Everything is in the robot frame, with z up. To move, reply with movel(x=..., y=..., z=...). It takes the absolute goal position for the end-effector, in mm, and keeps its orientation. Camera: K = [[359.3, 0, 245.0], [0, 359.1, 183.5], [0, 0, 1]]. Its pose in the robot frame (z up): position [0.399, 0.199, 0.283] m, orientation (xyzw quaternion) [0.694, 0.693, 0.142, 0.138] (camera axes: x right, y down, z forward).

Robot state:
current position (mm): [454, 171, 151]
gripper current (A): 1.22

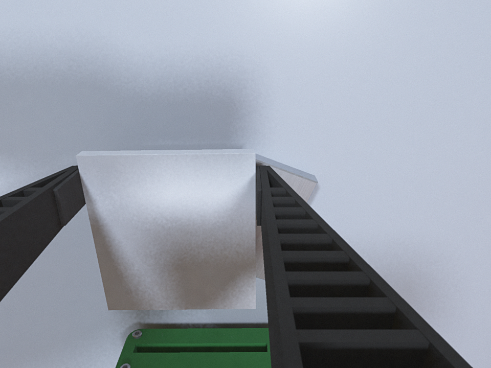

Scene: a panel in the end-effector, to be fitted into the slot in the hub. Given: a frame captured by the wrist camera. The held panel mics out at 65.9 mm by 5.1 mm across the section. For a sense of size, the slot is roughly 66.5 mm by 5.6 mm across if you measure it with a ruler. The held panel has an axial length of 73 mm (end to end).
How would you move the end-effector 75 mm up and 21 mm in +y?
movel(x=454, y=192, z=226)
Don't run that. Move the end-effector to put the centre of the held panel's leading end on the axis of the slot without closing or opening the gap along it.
movel(x=454, y=177, z=146)
